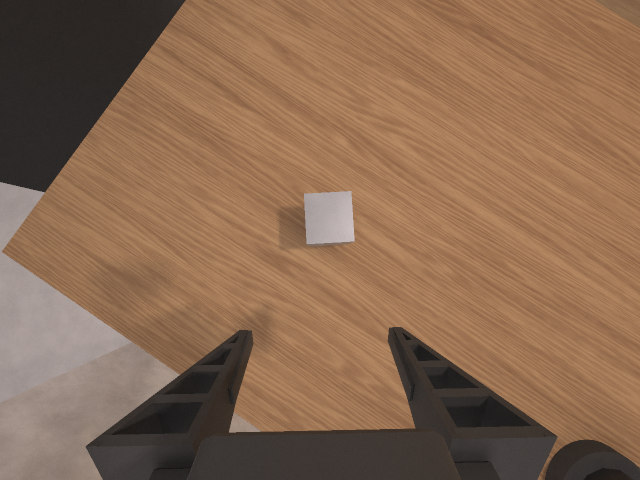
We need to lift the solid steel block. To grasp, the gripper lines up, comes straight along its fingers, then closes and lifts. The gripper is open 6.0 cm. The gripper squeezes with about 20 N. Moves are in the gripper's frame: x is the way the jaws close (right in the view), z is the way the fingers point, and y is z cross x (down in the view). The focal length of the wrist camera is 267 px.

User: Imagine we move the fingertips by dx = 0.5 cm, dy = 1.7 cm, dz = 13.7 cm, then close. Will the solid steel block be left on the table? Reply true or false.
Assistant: true

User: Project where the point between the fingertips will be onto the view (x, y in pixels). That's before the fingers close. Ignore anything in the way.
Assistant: (324, 248)

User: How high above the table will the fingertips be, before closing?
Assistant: 3.4 cm
